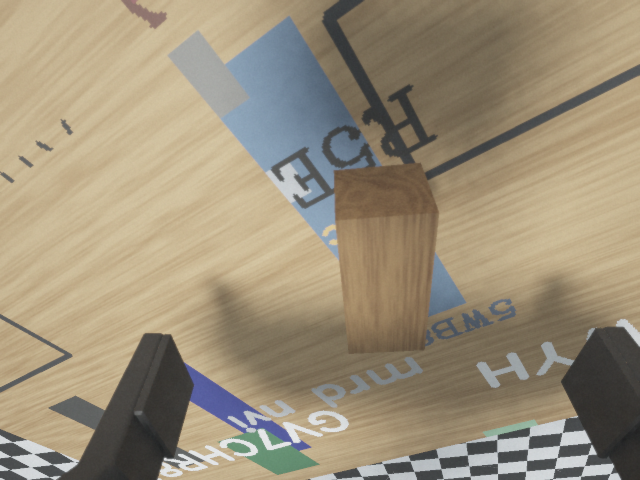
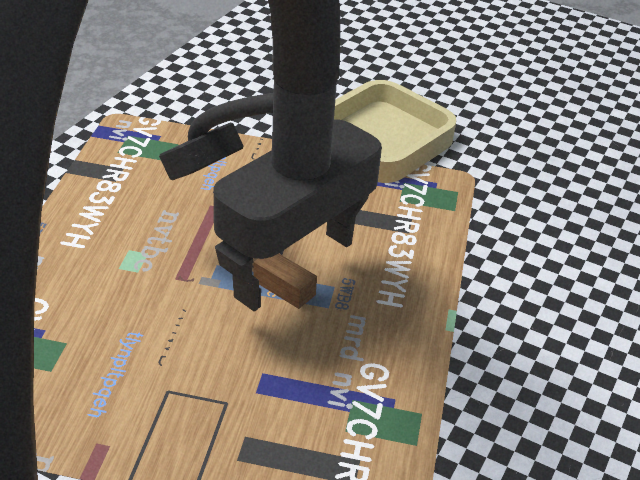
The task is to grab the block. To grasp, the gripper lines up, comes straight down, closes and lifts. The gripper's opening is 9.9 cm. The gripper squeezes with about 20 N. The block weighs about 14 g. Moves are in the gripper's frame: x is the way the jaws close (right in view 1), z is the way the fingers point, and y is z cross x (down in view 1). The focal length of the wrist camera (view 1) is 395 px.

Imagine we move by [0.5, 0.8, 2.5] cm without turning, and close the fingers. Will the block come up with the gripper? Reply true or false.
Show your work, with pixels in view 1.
Open fingertips: [228, 305] and [544, 300]
Their height above the table: 0.6 cm
Way in: clear.
The fingers overlap it by 1.5 cm from their tips.
Width at the pads: 2.2 cm
Once gripped, the pads press on it head-on.
Weight: about 14 g
Center of mass: [381, 265], 1.9 cm horizontally from the middle of where it's gripped
The pads can hold that.
Answer: true

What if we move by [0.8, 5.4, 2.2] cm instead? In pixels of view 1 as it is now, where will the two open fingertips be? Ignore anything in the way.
[256, 389] and [516, 387]

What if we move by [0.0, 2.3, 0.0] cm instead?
[204, 403] and [546, 401]
